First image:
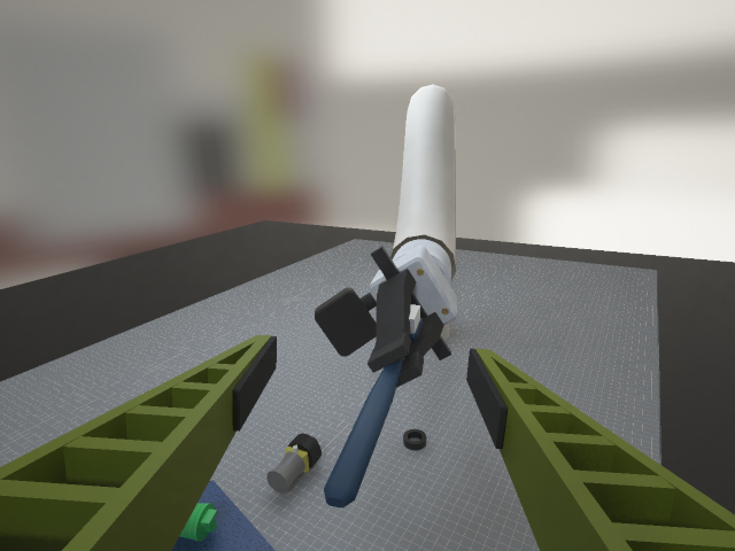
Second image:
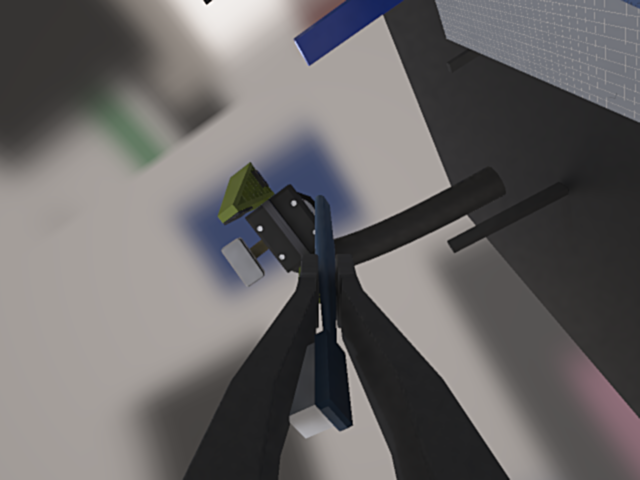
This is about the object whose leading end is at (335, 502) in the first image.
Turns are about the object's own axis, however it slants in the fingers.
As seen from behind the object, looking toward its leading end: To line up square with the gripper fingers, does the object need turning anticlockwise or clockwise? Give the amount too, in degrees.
32 degrees clockwise
